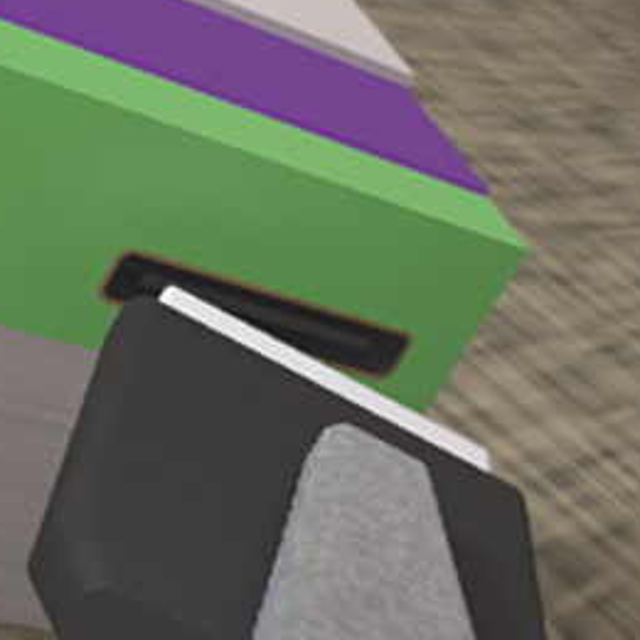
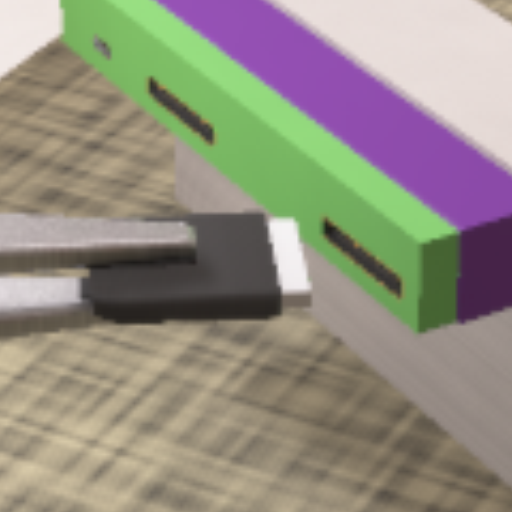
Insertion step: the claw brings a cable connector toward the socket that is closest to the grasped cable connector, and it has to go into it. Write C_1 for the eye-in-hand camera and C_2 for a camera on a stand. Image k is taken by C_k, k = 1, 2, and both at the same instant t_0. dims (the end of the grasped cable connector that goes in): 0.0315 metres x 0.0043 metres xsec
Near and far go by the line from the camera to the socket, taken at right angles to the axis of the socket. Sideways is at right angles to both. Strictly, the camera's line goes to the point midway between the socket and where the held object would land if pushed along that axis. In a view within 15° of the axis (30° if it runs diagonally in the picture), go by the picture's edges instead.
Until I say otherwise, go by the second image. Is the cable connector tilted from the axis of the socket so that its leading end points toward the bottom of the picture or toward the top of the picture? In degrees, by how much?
15° down
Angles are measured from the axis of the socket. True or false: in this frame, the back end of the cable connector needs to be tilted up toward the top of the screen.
False
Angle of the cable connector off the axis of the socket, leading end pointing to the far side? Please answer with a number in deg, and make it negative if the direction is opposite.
-21
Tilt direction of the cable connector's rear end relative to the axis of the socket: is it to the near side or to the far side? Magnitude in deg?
21° to the far side
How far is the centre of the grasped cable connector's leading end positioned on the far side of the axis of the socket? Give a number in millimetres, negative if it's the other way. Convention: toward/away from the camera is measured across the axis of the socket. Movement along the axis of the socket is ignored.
-1
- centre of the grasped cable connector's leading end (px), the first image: (320, 388)
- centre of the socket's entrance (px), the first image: (262, 317)
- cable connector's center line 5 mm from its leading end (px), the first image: (318, 415)
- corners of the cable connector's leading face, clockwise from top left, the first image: (168, 282), (491, 452), (466, 490), (145, 323)
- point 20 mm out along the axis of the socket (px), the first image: (337, 454)
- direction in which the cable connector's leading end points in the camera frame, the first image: [0.00, -0.26, 0.96]
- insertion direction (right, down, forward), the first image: [-0.37, -0.45, 0.81]
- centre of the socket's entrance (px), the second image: (361, 257)
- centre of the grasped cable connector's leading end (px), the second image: (303, 262)
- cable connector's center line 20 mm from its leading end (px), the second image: (211, 266)
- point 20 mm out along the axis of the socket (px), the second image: (284, 281)
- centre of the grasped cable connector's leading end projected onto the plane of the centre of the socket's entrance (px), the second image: (359, 245)
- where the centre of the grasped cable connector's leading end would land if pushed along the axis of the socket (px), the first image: (266, 292)
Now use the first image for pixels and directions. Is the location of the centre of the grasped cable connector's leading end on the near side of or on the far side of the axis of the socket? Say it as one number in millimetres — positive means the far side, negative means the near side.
-2
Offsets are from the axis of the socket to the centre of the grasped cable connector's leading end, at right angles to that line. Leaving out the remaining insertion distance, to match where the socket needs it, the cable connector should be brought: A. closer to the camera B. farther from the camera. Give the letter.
B
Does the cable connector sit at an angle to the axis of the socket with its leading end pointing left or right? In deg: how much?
14° right
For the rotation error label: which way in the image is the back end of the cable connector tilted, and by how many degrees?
Left, 14°
